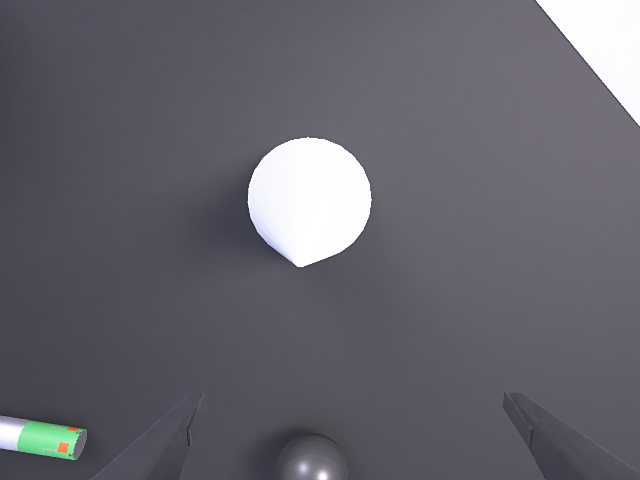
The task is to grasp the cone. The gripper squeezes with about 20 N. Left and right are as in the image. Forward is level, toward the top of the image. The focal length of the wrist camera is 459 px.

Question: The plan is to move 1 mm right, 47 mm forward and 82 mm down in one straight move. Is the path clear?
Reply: Yes

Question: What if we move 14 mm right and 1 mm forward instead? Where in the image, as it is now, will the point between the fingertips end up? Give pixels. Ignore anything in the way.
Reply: [400, 395]

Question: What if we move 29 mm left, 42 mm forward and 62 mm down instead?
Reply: [276, 219]
